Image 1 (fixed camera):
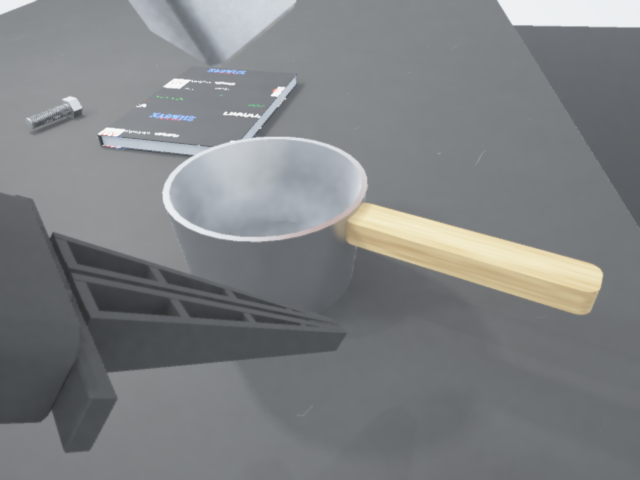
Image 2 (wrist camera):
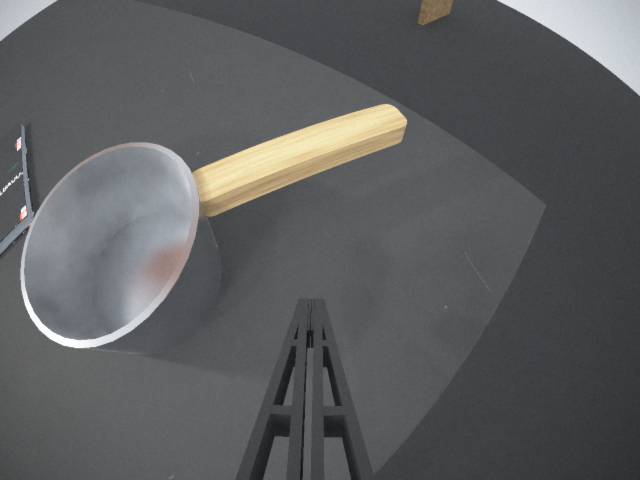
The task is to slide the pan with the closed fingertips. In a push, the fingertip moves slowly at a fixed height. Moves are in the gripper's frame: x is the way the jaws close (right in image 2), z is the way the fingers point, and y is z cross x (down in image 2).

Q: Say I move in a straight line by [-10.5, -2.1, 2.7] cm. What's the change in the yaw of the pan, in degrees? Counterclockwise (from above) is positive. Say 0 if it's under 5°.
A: 0

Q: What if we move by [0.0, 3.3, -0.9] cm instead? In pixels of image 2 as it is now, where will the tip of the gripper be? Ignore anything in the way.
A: [311, 373]

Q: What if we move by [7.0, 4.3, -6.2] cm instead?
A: [478, 469]
